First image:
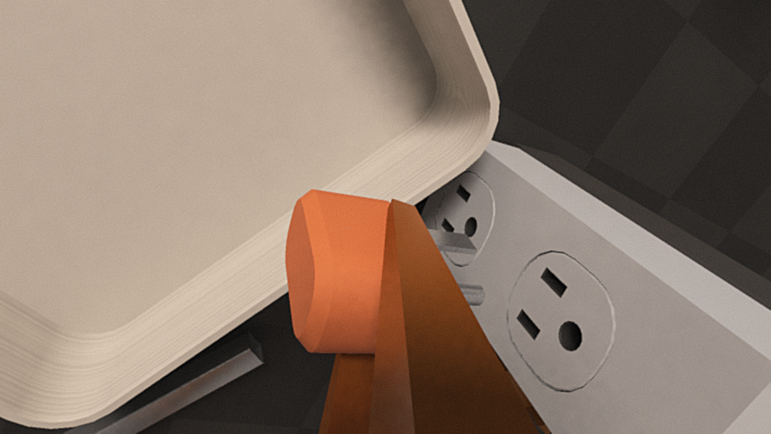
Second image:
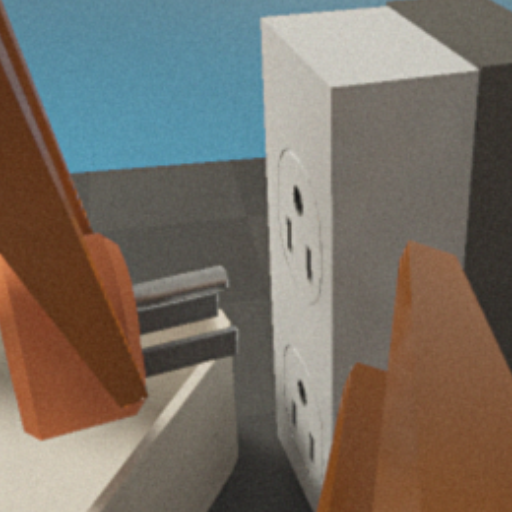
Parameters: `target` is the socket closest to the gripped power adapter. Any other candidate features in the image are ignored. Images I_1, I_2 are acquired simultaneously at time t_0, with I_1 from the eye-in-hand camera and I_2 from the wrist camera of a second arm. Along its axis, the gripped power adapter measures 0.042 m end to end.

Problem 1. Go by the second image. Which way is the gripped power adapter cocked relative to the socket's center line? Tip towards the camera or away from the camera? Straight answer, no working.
away
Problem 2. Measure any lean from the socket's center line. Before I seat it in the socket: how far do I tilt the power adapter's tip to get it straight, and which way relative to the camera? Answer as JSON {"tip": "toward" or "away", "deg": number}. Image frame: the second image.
{"tip": "toward", "deg": 2}
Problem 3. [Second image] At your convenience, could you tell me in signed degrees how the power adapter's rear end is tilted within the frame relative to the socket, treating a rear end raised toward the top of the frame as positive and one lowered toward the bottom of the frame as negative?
-2°
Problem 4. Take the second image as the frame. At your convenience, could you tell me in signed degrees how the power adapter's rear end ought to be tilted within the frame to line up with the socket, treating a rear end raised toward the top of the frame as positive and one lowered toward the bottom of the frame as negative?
+2°
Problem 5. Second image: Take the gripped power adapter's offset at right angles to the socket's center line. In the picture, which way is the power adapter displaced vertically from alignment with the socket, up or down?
Down
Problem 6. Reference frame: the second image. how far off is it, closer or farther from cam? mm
farther, 6.3 mm
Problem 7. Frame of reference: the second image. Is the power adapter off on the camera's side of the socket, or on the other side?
the other side
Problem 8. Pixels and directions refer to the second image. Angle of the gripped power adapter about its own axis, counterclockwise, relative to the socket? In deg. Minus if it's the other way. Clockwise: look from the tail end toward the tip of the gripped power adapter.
-5
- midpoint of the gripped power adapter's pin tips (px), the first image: x=469, y=278
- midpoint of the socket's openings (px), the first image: x=553, y=318
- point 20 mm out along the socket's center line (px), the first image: x=482, y=310
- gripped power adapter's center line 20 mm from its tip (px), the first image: x=393, y=271
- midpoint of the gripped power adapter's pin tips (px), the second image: x=226, y=300
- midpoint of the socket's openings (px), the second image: x=298, y=227
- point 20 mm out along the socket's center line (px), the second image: x=198, y=244
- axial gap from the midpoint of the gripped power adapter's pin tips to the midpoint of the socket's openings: 15.6 mm
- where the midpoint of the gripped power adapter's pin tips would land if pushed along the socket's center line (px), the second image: x=301, y=286
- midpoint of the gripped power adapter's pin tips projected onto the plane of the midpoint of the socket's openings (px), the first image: x=519, y=285
